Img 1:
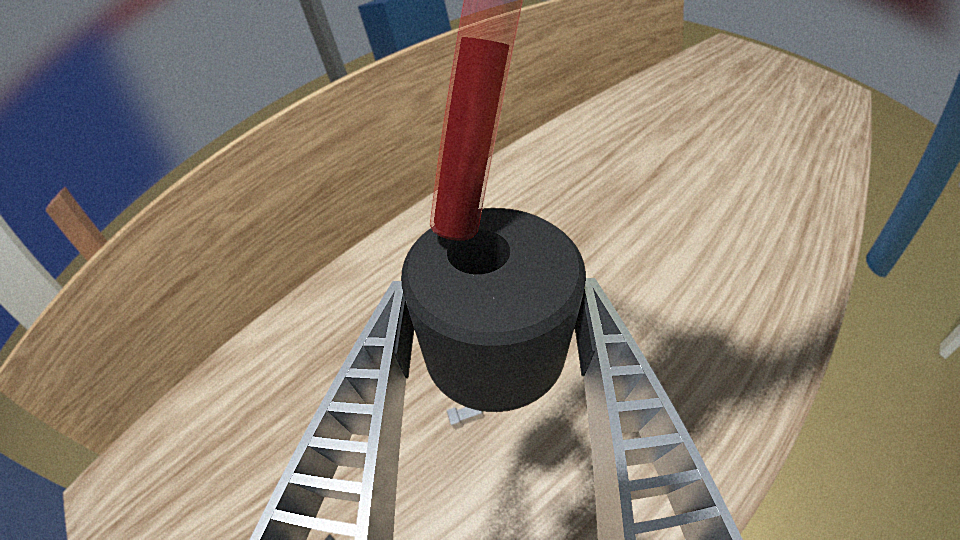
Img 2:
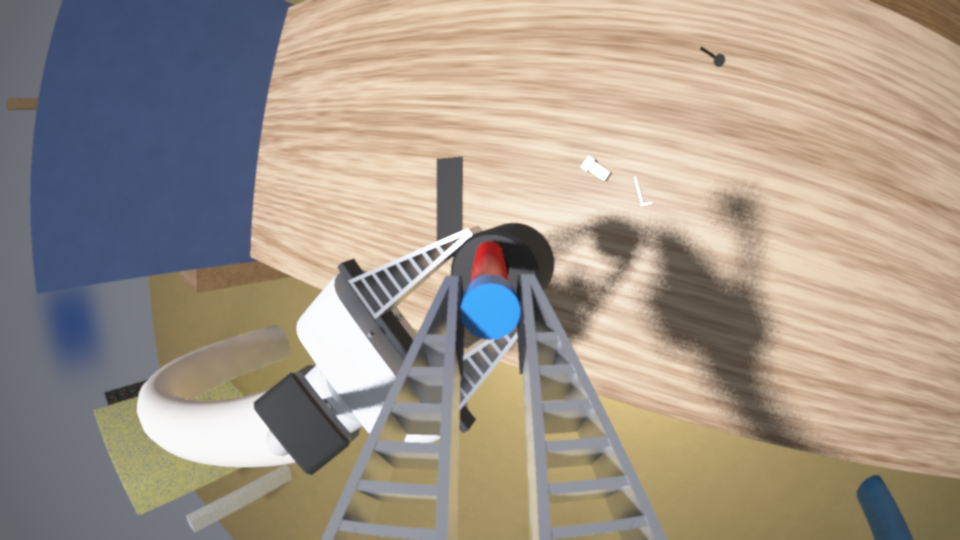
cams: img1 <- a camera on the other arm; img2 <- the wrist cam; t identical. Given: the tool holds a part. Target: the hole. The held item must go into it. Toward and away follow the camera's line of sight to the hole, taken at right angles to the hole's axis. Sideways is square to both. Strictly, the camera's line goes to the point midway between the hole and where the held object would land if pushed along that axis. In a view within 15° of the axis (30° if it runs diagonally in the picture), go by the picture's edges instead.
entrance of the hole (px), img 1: [478, 251]
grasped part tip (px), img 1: [453, 230]
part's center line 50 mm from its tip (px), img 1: [490, 17]
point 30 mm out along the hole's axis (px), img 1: [471, 138]
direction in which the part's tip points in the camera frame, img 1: [-0.17, 0.84, 0.51]
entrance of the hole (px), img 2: [493, 268]
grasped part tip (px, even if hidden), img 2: [489, 254]
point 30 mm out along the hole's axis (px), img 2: [467, 284]
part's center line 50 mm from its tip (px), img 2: [489, 281]
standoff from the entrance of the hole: 3 mm
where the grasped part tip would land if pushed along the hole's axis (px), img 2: [491, 252]
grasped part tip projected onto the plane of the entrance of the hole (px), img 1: [454, 240]
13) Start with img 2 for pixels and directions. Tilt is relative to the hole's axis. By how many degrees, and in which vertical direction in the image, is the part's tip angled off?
9.7° up
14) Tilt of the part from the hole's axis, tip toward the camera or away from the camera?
away
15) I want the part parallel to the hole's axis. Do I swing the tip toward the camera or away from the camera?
toward
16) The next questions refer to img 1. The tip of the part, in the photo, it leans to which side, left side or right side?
left
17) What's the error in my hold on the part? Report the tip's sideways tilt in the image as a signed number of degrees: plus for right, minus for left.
-13.4°
